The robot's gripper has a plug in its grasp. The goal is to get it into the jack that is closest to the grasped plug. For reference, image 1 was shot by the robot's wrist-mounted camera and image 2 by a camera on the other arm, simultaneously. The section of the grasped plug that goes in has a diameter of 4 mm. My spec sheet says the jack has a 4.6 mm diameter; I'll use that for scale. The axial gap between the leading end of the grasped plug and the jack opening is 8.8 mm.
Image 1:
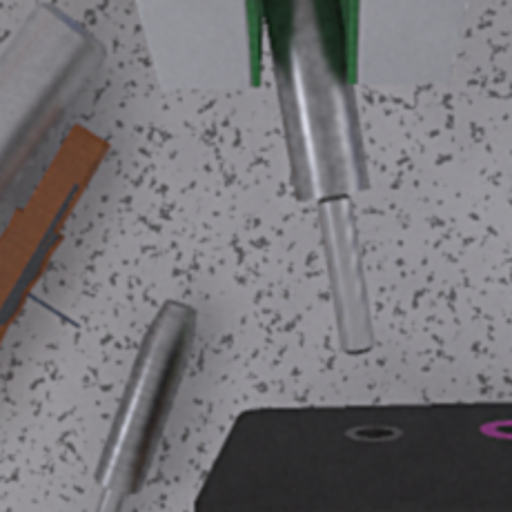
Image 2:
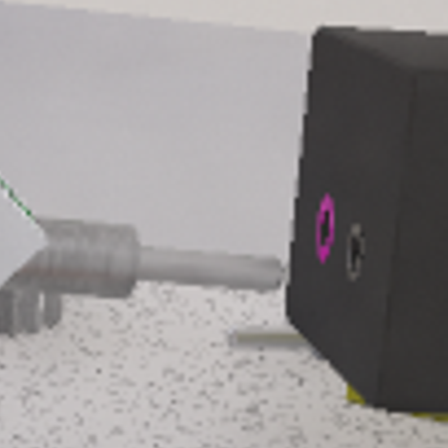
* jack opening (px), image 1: (374, 433)
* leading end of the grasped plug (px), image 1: (359, 351)
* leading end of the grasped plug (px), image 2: (279, 275)
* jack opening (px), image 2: (354, 252)
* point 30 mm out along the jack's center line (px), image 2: (96, 237)
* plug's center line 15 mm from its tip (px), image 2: (154, 264)
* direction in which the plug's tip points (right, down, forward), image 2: [0.97, 0.07, 0.22]
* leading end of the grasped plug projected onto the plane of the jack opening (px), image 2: (354, 279)
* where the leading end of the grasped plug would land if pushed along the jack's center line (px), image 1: (361, 427)

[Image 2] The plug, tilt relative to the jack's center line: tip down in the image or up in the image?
down

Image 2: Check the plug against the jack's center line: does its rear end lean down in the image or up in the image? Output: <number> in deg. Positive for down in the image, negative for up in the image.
-2

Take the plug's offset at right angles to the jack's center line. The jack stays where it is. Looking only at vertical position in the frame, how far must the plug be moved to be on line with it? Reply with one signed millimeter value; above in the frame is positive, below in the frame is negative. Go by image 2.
+3.2 mm

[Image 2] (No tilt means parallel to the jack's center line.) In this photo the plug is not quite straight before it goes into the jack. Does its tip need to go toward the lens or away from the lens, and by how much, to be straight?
Toward the lens, 8°

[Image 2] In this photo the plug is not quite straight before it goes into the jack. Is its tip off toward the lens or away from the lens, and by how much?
Away from the lens, 8°

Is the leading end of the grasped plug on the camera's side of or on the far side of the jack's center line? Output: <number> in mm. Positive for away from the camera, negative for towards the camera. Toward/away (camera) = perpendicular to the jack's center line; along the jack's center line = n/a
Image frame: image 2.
-0.7

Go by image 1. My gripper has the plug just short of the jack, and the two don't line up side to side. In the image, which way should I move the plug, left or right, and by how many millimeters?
Right, 1.4 mm

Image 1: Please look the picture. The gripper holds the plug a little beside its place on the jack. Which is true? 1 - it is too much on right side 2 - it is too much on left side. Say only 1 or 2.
2
